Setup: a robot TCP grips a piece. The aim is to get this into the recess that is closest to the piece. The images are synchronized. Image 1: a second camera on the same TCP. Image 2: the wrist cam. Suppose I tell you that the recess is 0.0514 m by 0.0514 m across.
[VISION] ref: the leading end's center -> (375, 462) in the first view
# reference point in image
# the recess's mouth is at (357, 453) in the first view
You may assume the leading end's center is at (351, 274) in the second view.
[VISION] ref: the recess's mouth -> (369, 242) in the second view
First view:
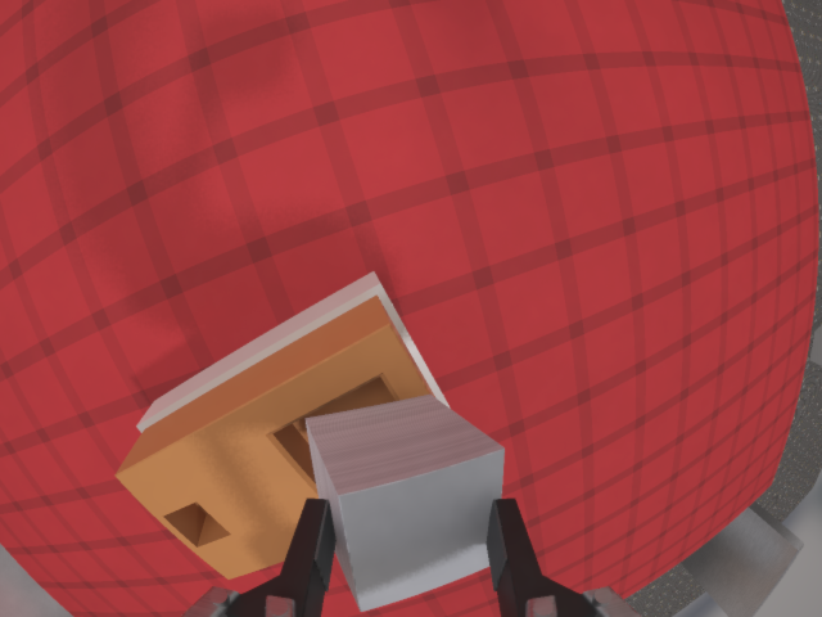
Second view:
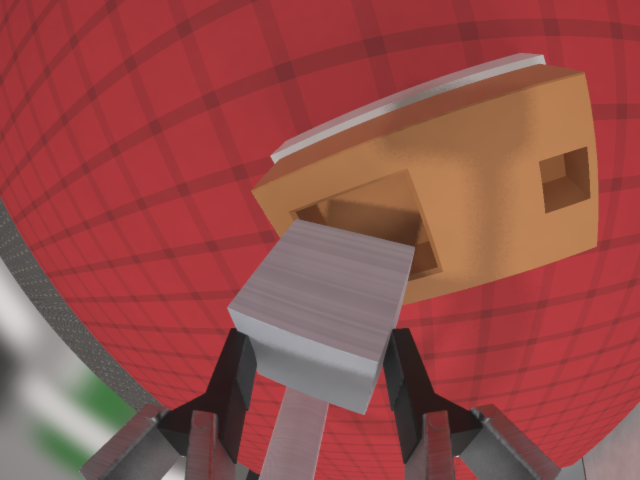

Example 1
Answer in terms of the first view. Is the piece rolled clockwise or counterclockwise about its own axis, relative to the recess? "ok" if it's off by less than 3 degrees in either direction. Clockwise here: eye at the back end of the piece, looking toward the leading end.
clockwise
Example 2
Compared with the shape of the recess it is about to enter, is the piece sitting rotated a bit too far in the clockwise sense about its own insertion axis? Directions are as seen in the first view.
Yes
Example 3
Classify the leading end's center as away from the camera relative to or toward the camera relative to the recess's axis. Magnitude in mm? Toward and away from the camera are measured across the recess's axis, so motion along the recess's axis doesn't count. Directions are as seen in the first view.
toward, 6 mm
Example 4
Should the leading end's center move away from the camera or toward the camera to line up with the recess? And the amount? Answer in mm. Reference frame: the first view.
away, 6 mm
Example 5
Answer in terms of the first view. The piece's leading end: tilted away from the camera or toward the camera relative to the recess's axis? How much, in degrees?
away, 6 degrees
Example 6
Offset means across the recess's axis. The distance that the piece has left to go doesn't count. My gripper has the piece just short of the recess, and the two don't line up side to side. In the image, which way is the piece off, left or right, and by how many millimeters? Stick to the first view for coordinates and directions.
Right, 7 mm
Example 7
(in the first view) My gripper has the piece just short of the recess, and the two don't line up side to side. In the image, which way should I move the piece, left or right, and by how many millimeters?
Left, 7 mm
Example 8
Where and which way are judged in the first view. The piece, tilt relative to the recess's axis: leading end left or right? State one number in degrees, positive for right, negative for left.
-13
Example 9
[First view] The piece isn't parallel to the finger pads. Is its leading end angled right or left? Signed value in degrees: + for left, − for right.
24
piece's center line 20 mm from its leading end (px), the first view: (394, 489)
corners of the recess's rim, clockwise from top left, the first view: (271, 436), (381, 378), (436, 464), (339, 512)
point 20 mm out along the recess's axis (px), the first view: (361, 483)
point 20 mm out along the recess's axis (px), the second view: (366, 271)
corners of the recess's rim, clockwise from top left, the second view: (294, 214), (404, 174), (438, 269), (341, 294)
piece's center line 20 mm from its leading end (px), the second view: (334, 310)
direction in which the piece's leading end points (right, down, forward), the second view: [0.40, -0.61, 0.68]
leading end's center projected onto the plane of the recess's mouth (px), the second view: (355, 253)
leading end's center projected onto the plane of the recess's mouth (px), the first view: (371, 439)
